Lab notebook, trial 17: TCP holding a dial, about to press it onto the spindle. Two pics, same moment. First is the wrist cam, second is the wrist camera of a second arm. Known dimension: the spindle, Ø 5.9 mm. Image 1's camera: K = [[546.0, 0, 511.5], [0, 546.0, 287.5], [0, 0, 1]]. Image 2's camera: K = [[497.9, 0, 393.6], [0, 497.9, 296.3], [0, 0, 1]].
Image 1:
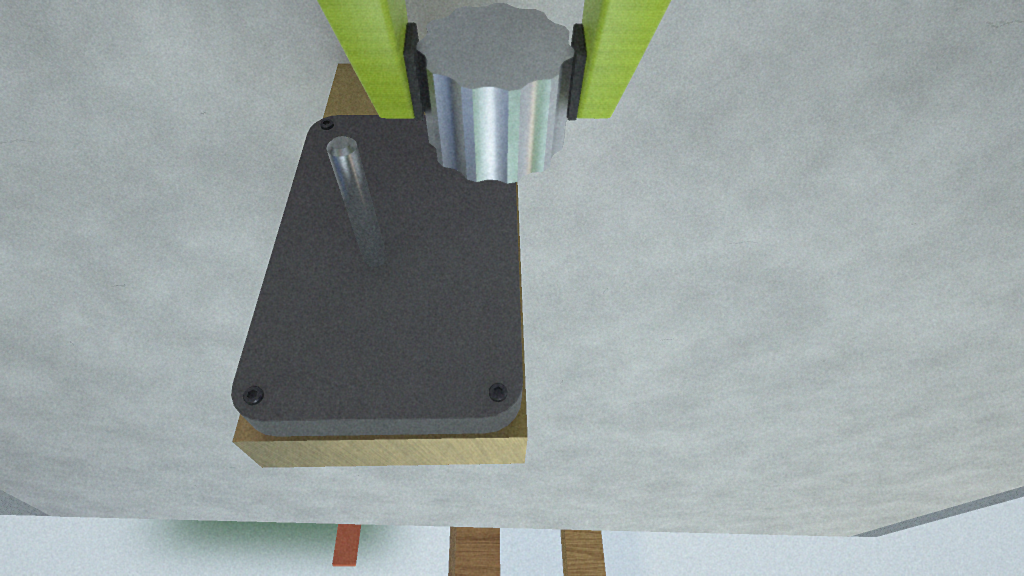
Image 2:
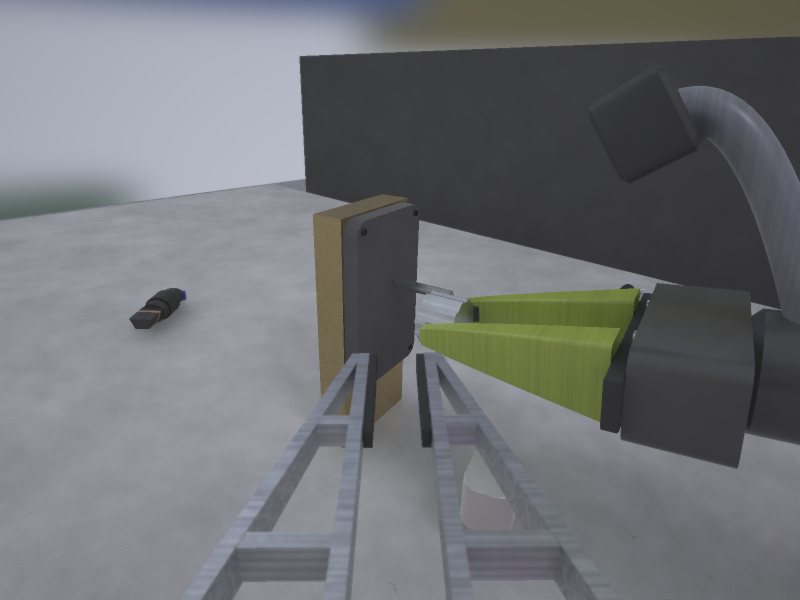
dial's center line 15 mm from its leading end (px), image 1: (496, 66)
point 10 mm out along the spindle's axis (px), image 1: (327, 98)
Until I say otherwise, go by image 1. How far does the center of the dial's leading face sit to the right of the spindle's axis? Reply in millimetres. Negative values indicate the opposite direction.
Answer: 30.1
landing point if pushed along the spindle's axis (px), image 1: (496, 142)
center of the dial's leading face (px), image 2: (427, 316)
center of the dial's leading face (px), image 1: (496, 136)
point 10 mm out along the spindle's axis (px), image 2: (469, 300)
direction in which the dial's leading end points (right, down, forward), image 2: [-0.84, -0.22, 0.49]
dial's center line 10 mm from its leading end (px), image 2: (445, 321)
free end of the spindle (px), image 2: (452, 296)
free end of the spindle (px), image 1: (340, 142)
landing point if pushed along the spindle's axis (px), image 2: (424, 315)
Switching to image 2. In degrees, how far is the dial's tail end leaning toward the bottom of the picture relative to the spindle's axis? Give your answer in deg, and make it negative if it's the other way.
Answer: 0
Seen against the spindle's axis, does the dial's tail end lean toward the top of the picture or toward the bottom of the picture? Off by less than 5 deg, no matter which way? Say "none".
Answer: none
